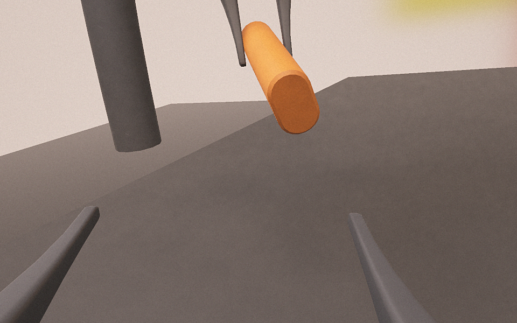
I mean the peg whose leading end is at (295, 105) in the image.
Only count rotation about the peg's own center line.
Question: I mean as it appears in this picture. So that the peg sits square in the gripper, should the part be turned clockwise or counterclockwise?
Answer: Clockwise

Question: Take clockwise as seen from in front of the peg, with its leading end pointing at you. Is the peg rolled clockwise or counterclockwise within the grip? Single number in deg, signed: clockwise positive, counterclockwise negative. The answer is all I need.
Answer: -17

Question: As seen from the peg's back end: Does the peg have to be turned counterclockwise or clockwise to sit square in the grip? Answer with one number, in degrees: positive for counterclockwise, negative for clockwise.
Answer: 17
